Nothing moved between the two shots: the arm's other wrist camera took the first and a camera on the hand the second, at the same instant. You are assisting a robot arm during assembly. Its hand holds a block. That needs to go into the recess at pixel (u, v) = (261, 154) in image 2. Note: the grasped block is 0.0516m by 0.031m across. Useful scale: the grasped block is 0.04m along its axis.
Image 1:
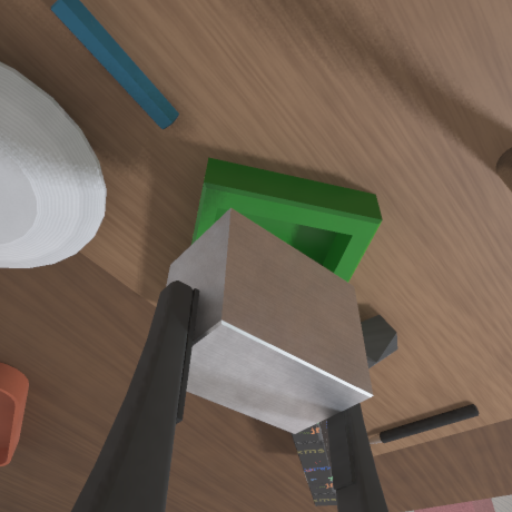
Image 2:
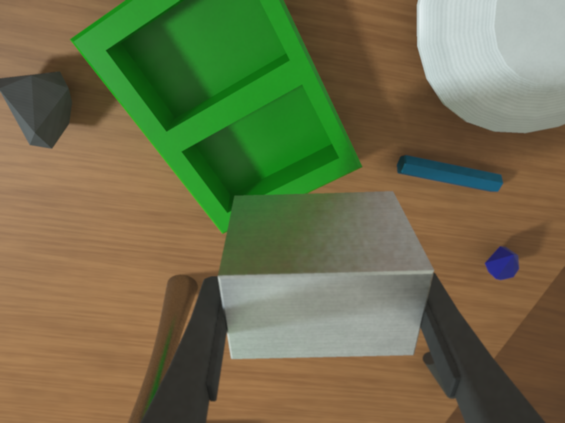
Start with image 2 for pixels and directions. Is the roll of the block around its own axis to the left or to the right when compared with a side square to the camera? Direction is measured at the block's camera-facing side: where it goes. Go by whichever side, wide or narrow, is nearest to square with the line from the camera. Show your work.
Across its leading end, its midline runs from (240, 233) to (385, 229)
Square to the camera, that would run from (241, 240) to (385, 222)
So it's rolled about 7° to the right
Answer: Right
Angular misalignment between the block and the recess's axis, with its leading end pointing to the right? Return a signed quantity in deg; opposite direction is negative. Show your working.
Leading end at (312, 231)
30 mm back along its center line: (320, 292)
If it were straight, that would be at (323, 293)
The difference has a component of 2.8 px to the left
At about 3.55 px/mm, that's 2.8 / 3.55 = 0.8 mm
Its rear end leans asin(0.8 / 30) = 2° that way, so its leading end points to the right
Answer: 2
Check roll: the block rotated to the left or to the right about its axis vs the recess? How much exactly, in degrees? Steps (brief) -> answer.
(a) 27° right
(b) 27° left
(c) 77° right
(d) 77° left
Across its leading end, its midline runs from (240, 233) to (385, 229)
Matched to the recess, that would run from (250, 258) to (381, 201)
So it's rolled about 27° to the right
Answer: a
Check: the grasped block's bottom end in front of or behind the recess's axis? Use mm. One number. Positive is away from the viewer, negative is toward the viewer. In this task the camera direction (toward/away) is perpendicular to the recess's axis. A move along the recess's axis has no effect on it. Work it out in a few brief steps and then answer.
Image 2: leading end at (312, 231), recess at (261, 154)
Image 1: leading end at (264, 274), recess at (275, 252)
Let g be the gap along the axis, d the offset away from image 2's camera, and s the offset to the right in image 2
s ≈ 17.1 mm
In image 2 it looks 25.6 mm out along the axis: 0.41 g + 0.91 d - 0.12 s = 25.6
In image 1 it looks 7.3 mm out along the axis: 0.69 g - 0.56 d - 0.46 s = 7.3
Solving: g = 34.2 mm, d = 15.0 mm
Answer: 15.0
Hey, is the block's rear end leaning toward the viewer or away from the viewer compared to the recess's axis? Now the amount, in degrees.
Toward, 1°
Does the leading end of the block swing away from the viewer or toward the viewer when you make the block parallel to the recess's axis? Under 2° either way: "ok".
ok
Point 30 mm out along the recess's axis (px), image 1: (275, 309)
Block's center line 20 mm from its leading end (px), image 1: (264, 325)
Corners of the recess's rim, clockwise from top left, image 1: (217, 207), (352, 235), (325, 290), (203, 268)
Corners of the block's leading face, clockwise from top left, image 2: (236, 196), (390, 191), (380, 262), (244, 266)
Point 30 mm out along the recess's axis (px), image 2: (259, 191)
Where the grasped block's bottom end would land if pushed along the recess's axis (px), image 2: (304, 184)
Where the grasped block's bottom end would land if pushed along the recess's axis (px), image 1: (266, 208)
